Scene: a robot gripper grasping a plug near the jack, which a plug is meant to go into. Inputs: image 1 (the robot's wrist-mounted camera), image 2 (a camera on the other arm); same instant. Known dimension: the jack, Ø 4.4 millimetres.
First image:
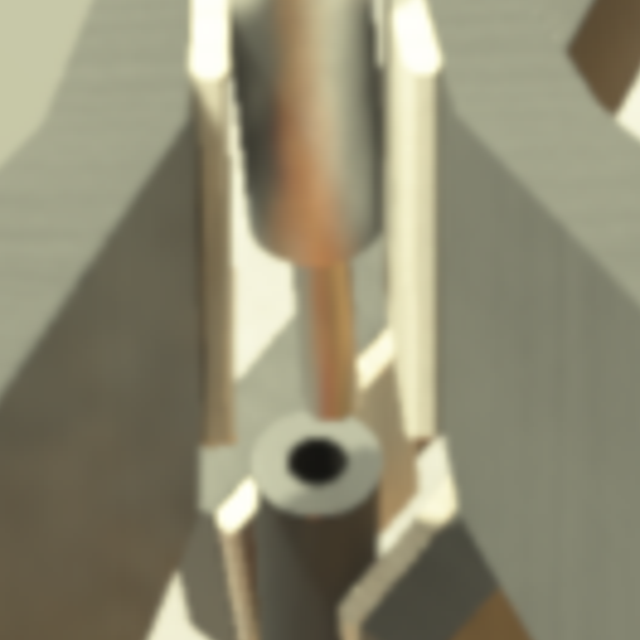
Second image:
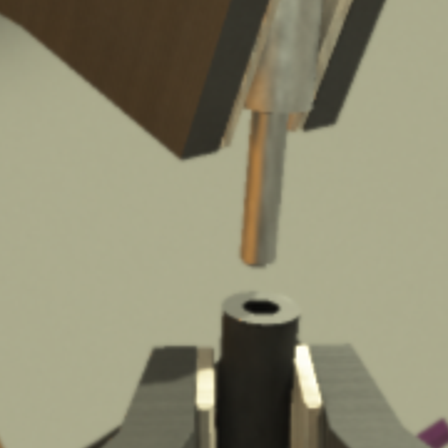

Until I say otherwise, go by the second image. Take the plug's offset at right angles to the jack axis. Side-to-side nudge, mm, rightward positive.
0.8 mm
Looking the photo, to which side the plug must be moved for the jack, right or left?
Right
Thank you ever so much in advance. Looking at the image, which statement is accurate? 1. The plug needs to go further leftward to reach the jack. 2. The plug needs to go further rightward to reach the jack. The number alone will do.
2
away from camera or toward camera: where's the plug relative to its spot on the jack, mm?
toward camera, 0.8 mm
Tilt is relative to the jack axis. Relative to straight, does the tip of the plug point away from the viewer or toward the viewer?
toward
